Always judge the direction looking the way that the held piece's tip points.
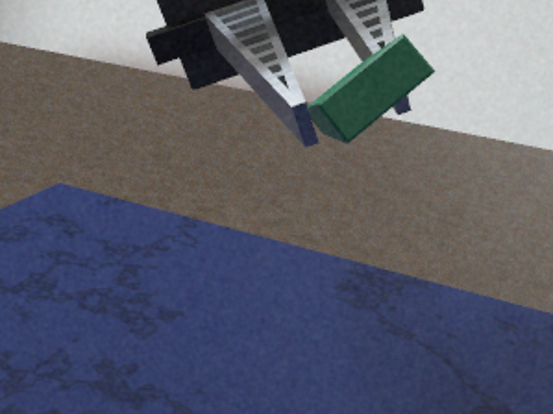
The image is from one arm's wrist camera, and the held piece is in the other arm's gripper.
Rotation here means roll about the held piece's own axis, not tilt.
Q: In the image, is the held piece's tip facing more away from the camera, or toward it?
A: Toward

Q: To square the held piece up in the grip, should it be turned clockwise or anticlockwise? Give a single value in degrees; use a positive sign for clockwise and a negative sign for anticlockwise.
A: -19

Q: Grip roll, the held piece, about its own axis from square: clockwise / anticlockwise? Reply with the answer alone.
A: Clockwise
